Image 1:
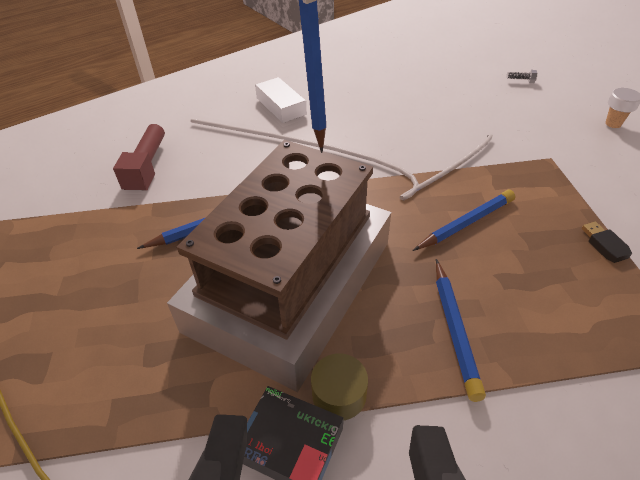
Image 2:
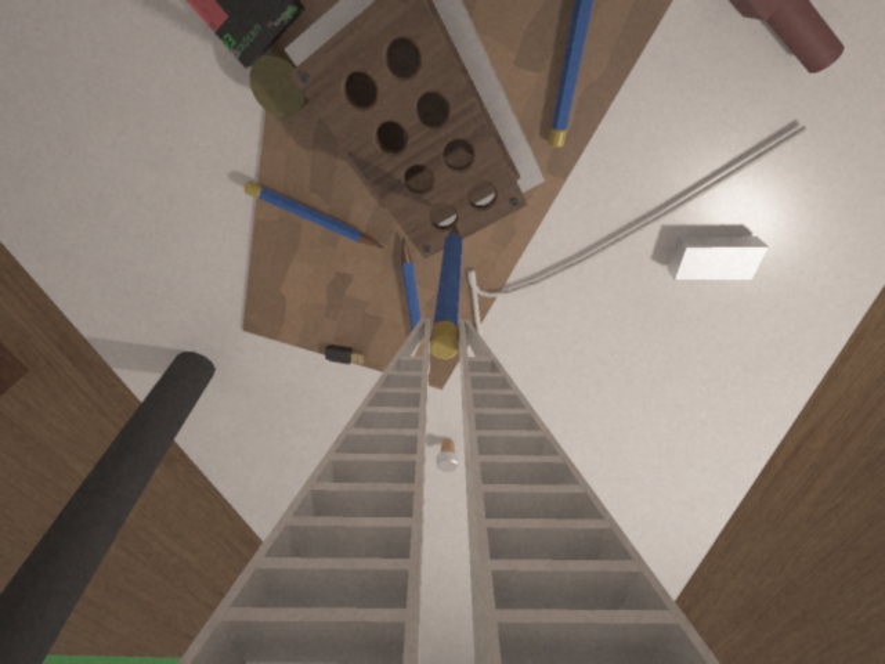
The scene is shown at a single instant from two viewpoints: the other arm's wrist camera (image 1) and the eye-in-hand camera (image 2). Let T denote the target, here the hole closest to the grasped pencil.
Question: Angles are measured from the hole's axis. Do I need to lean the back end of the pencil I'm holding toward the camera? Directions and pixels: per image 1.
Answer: No.
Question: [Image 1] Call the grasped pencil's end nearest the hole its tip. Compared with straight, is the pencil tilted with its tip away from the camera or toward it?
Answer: It's tilted with its tip away from the camera.
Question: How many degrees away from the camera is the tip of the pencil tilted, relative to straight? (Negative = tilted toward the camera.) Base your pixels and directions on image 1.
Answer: 3°
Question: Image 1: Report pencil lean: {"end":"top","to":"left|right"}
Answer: {"end":"top","to":"left"}
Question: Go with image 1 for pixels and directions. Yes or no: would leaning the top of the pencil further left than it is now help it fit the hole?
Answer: no
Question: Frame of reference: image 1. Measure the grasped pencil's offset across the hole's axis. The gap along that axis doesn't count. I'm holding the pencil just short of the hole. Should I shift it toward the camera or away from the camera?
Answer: I should shift it toward the camera.
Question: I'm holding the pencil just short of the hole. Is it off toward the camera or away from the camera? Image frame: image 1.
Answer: It's off away from the camera.
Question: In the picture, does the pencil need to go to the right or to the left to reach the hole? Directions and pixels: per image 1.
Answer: It needs to go to the right.
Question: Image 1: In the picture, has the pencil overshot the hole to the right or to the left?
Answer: It has overshot to the left.
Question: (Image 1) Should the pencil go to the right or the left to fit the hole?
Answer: It should go to the right.
